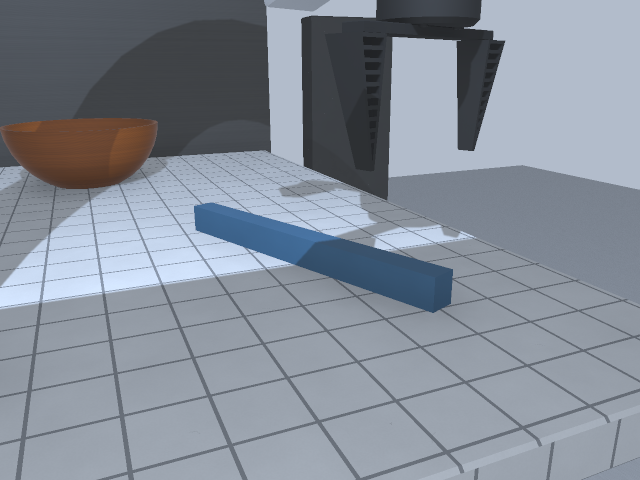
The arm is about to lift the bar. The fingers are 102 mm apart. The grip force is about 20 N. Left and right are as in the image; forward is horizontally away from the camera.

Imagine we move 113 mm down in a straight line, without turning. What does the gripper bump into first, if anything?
The table
